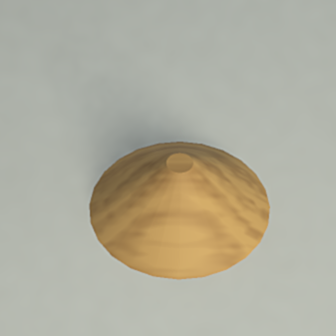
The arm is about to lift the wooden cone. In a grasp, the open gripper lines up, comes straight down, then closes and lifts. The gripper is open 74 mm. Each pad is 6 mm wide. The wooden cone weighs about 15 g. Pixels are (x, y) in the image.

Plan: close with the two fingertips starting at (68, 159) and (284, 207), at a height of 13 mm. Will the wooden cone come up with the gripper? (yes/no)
no
